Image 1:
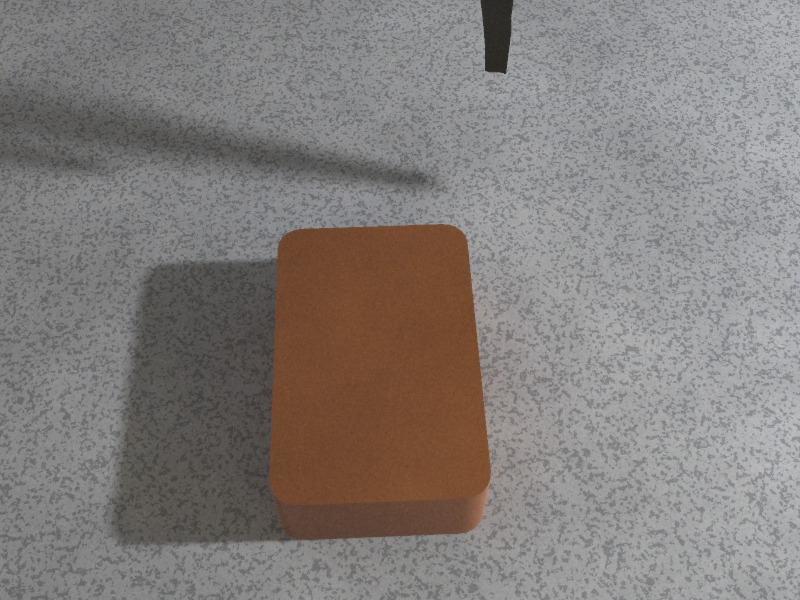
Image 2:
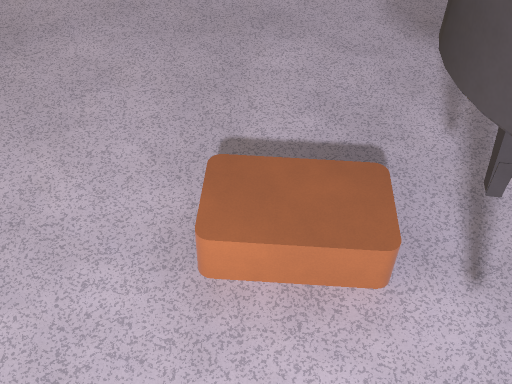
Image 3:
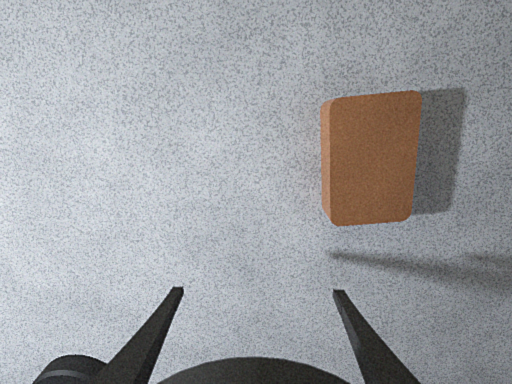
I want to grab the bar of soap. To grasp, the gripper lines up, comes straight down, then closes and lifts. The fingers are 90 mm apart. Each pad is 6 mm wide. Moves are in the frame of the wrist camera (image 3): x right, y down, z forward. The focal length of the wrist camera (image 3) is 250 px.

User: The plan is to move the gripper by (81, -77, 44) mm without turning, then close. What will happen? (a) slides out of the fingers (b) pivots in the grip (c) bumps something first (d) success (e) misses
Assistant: d

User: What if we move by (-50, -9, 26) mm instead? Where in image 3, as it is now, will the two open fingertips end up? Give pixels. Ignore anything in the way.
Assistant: (124, 262) and (251, 264)

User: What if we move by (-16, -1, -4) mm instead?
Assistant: (155, 291) and (307, 293)

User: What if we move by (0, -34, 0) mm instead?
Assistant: (183, 233) and (332, 235)

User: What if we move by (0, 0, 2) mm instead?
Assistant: (184, 288) and (331, 290)

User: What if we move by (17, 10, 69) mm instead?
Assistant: (225, 270) and (328, 272)

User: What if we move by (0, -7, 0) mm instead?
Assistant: (183, 278) and (332, 281)

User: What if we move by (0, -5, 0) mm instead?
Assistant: (183, 281) and (332, 284)
